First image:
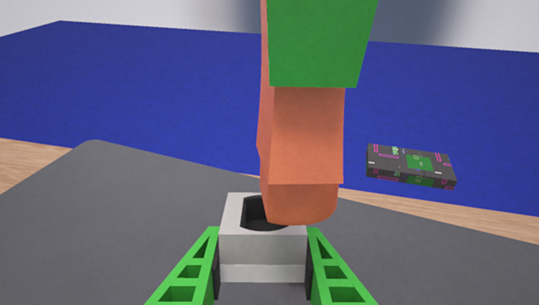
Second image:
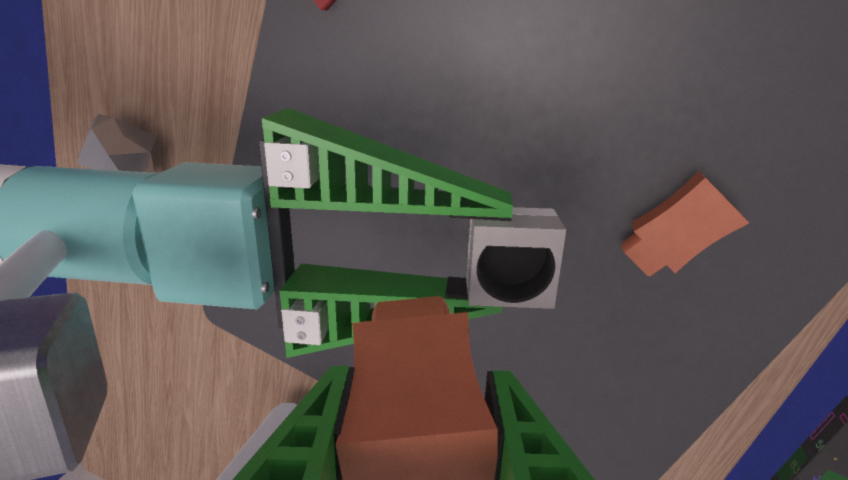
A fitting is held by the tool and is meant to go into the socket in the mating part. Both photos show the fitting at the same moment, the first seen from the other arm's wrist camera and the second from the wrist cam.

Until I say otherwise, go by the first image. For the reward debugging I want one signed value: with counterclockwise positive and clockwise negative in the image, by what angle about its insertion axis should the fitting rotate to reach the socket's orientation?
-6°
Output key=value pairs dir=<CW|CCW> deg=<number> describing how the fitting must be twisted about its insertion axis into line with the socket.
dir=CW deg=6
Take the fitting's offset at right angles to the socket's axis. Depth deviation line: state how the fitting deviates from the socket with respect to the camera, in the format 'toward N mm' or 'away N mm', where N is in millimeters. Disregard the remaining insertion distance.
toward 39.7 mm
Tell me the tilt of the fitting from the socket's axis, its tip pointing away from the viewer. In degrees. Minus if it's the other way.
-5
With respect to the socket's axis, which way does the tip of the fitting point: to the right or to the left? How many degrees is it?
left, 1°
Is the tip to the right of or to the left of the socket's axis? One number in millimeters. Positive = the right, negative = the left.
9.1
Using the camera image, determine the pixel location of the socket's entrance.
(263, 211)
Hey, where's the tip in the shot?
(289, 204)
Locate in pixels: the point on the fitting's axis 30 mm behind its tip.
(294, 102)
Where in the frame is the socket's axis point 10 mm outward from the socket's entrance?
(263, 191)
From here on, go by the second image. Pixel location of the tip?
(411, 316)
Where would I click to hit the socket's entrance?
(515, 268)
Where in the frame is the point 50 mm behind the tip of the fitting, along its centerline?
(417, 421)
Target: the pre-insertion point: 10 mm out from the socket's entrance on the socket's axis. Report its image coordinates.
(519, 280)
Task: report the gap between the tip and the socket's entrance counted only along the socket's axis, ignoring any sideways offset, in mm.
26.5 mm
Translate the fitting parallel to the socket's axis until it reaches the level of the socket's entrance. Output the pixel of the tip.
(415, 281)
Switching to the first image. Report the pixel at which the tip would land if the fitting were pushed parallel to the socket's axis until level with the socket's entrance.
(285, 275)
